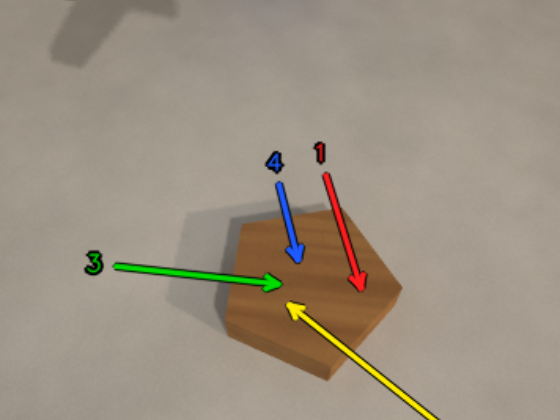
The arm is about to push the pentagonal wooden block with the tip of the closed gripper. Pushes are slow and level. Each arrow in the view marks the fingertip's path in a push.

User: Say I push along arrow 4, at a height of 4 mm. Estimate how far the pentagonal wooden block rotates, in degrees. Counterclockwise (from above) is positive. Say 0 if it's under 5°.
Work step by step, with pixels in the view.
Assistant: The push goes from [279, 184] to [298, 260].
In the view, it goes mostly down.
The center of mass is at [307, 287].
The push's line passes through the center of mass.
Pushing down, through the center of mass, slides it with almost no turn.
Answer: 0
